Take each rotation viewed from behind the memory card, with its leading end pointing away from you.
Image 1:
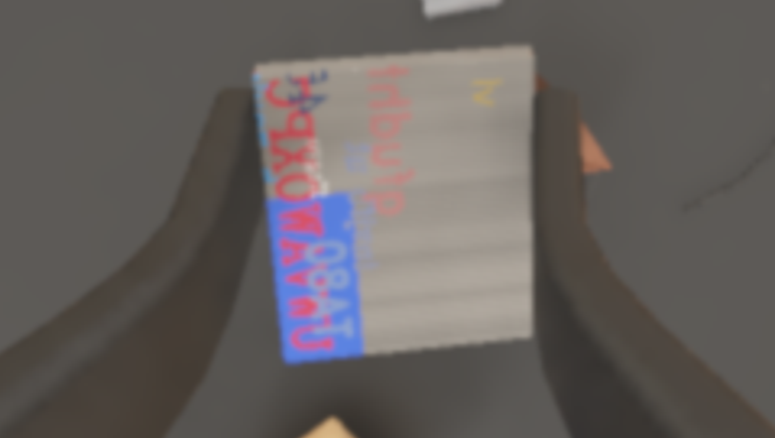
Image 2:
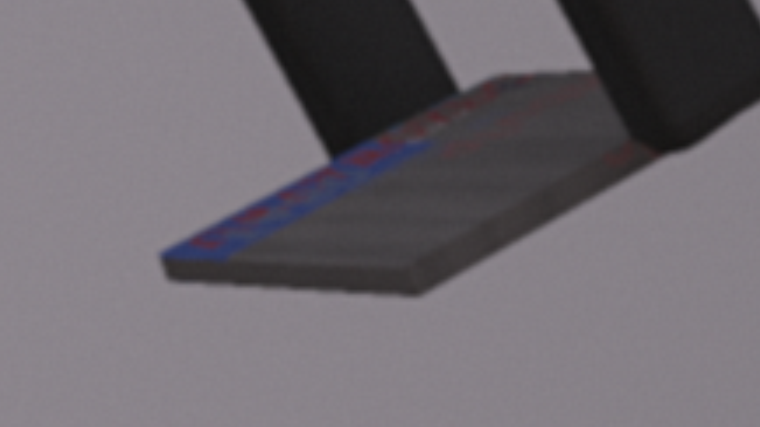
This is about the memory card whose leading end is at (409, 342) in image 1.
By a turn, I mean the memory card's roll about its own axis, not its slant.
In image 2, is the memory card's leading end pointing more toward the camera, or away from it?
Toward
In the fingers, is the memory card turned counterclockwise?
Yes
